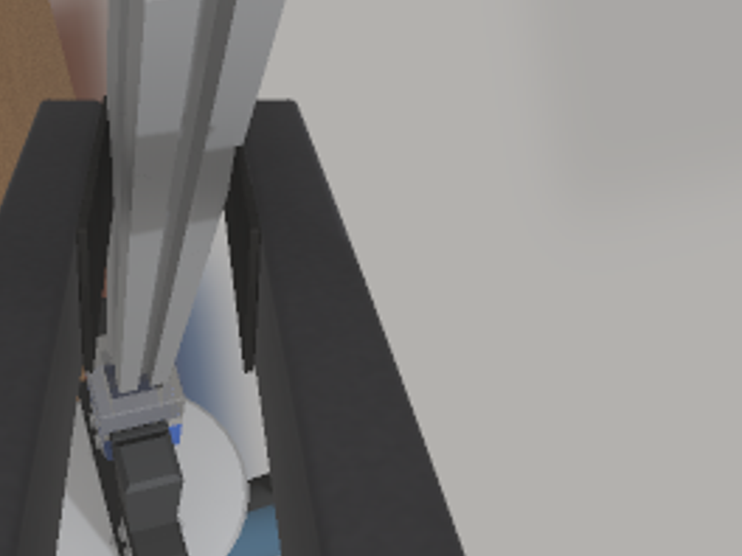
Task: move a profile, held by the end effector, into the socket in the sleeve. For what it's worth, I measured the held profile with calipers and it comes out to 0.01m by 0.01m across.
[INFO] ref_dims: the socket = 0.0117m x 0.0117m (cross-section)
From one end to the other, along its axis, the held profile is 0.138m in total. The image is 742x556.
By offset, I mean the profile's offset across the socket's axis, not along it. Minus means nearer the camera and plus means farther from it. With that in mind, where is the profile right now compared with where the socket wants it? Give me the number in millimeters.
-4.7 mm
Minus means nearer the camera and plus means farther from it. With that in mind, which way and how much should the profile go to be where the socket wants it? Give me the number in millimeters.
+4.7 mm
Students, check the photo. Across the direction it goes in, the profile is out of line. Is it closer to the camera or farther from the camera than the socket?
Closer
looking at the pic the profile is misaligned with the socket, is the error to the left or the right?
to the right
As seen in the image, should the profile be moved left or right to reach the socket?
Left
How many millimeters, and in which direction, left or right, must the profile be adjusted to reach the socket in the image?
1.3 mm, left
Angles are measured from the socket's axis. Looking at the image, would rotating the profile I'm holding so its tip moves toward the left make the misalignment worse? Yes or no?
Yes
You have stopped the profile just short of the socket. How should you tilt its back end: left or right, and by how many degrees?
Left, 2°
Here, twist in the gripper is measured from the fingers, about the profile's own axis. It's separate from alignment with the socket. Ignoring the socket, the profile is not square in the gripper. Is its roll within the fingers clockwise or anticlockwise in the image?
Anticlockwise
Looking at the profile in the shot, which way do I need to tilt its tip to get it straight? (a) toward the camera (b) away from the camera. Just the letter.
a
